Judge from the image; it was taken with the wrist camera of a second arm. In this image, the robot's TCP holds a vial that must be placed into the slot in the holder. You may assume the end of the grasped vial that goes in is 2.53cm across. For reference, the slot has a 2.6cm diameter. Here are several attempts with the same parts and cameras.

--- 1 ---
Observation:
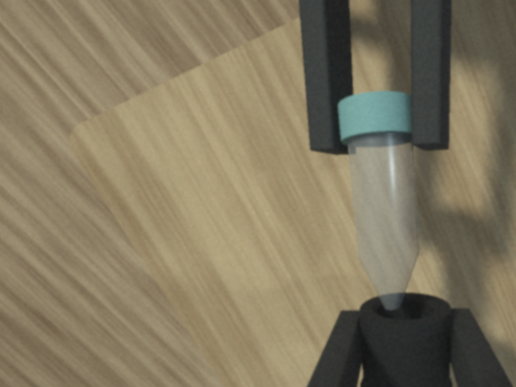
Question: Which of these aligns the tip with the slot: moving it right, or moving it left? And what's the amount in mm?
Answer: Right, 6 mm
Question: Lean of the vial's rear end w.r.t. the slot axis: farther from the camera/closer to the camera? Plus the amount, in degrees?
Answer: Farther, 3.7°
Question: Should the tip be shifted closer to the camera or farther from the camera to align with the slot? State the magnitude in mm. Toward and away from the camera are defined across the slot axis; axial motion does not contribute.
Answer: Farther, 5 mm
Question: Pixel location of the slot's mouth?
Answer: [405, 306]
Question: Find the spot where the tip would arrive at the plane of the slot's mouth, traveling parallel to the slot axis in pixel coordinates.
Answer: [392, 311]

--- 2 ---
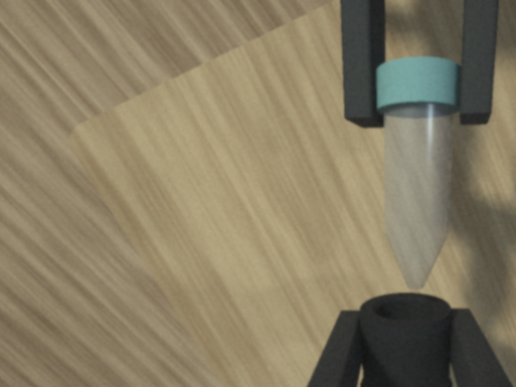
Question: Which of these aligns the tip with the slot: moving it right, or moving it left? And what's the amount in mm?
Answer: Left, 5 mm
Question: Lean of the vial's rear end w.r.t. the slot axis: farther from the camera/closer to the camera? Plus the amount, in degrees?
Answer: Closer, 0.7°
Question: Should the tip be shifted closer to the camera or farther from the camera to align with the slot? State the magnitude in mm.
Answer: Farther, 5 mm
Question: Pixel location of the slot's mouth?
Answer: [405, 306]
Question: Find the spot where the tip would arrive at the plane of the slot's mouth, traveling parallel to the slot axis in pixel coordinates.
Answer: [415, 311]

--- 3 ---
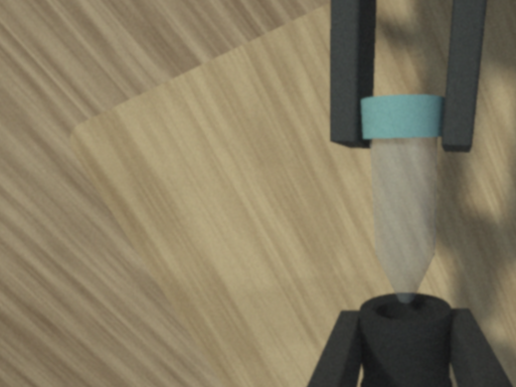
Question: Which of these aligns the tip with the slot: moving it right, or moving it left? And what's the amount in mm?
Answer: 0 mm
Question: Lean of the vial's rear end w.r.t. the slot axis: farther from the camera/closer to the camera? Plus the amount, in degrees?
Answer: Closer, 7.5°
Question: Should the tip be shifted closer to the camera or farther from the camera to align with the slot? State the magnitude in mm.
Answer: Closer, 3 mm
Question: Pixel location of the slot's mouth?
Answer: [405, 306]
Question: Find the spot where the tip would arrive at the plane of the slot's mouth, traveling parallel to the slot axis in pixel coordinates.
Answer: [406, 304]

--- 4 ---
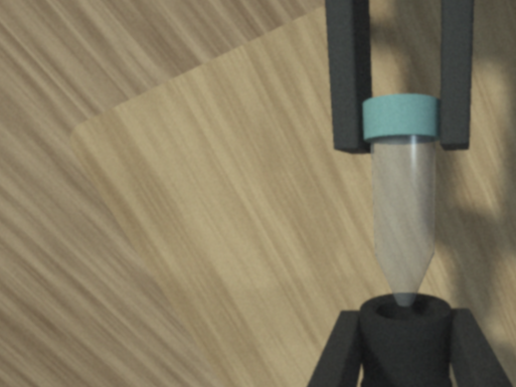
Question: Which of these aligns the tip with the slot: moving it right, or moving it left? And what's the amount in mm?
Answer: 0 mm
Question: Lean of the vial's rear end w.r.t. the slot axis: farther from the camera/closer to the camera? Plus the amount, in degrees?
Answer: 0.0°
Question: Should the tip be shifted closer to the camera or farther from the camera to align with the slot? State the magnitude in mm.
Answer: 0 mm
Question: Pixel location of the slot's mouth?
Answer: [405, 306]
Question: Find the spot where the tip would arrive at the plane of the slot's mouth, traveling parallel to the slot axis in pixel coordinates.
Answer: [405, 306]

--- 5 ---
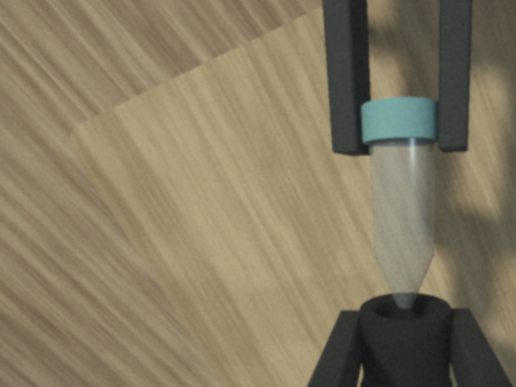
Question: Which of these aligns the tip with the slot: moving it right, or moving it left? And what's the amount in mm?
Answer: 0 mm
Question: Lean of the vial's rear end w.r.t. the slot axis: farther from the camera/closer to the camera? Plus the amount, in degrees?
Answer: Closer, 0.1°
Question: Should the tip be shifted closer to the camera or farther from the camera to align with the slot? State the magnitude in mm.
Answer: 0 mm
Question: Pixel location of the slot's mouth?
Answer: [405, 306]
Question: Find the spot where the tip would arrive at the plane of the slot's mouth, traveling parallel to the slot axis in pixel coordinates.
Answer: [405, 306]

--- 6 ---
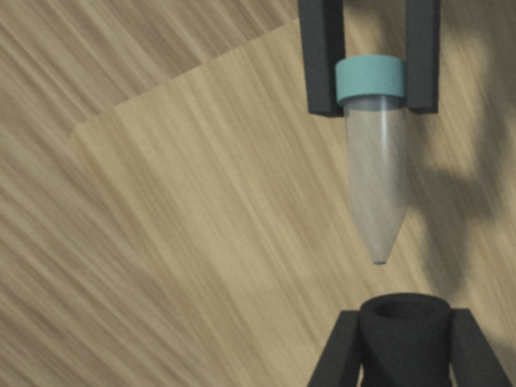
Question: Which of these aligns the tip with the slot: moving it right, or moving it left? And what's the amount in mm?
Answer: Right, 11 mm
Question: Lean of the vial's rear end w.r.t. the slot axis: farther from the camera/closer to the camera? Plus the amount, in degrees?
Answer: 0.0°
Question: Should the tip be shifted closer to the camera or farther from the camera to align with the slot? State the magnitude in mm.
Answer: Closer, 11 mm
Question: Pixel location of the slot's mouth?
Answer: [405, 306]
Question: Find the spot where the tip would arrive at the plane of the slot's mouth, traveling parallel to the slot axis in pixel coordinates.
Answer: [380, 298]

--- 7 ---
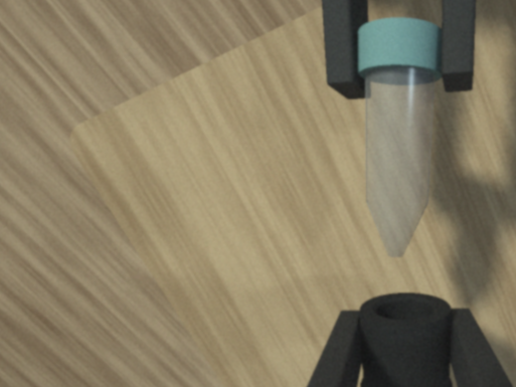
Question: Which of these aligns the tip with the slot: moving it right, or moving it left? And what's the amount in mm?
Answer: Right, 4 mm
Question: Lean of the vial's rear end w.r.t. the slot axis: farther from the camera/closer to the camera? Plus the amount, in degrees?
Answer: Closer, 3.8°
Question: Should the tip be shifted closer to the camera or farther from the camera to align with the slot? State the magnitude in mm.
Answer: 0 mm
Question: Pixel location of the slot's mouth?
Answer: [405, 306]
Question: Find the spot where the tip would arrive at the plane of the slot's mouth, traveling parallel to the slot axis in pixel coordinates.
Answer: [396, 306]
